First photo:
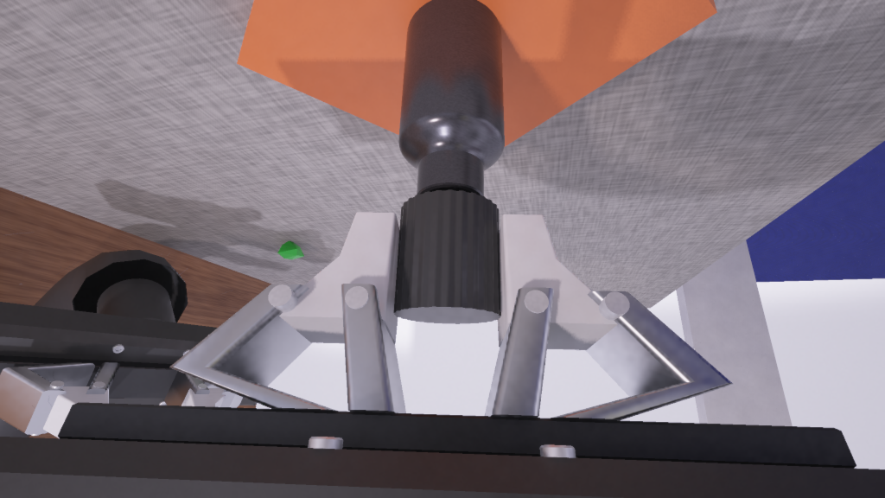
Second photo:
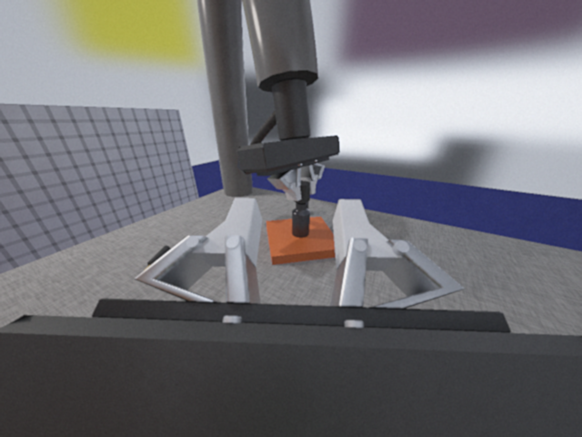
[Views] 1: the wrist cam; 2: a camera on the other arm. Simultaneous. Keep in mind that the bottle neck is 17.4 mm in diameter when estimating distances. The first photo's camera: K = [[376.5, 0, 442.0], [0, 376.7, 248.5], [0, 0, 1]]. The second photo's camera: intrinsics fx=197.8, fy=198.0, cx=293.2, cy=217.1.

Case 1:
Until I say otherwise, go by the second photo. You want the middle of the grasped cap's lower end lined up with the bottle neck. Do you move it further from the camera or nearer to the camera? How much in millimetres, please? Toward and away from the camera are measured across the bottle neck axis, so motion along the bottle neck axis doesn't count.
0.0 mm
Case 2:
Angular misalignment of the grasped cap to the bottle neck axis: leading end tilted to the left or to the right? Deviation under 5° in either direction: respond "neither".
neither
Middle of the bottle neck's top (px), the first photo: (450, 200)
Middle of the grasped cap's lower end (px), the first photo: (449, 212)
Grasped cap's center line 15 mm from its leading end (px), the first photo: (448, 269)
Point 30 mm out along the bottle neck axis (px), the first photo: (447, 317)
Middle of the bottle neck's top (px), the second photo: (301, 202)
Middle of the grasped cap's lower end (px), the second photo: (301, 200)
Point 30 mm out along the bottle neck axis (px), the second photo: (301, 182)
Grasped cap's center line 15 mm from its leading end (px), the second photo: (301, 190)
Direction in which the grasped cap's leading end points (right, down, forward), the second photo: [-0.01, 0.89, 0.46]
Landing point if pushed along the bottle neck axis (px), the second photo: (301, 202)
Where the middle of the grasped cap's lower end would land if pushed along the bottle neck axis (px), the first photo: (450, 200)
